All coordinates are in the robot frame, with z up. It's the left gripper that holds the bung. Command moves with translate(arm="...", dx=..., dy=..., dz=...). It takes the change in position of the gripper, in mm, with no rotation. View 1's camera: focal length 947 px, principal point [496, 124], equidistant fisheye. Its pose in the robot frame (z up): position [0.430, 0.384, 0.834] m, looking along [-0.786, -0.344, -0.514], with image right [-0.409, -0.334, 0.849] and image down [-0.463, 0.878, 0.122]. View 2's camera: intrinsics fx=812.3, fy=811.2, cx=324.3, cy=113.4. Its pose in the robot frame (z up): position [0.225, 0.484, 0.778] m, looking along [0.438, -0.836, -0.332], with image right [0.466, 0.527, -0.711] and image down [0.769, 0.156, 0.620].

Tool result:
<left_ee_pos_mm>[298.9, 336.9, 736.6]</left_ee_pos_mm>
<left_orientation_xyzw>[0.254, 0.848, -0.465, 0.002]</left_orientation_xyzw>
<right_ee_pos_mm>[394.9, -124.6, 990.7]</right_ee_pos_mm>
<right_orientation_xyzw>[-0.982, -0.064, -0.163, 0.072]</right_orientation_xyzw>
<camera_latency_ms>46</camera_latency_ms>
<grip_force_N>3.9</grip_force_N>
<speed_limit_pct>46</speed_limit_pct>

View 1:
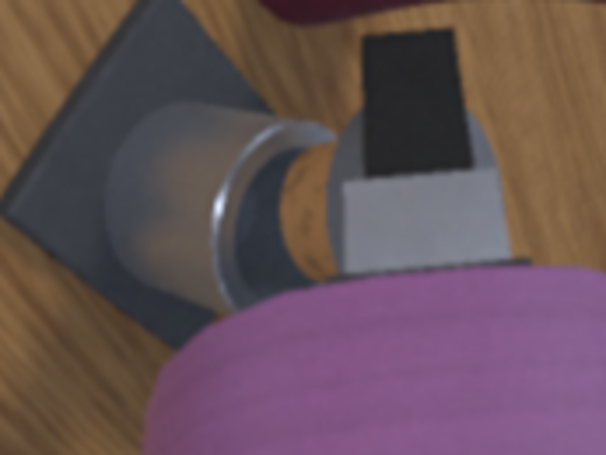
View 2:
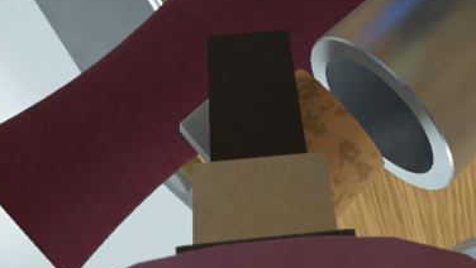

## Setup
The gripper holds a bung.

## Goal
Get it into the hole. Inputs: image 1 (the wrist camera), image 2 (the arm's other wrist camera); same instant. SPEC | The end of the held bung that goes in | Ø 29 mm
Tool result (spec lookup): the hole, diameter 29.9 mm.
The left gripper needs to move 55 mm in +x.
translate(arm="left", dx=55.0, dy=0.0, dz=0.0)
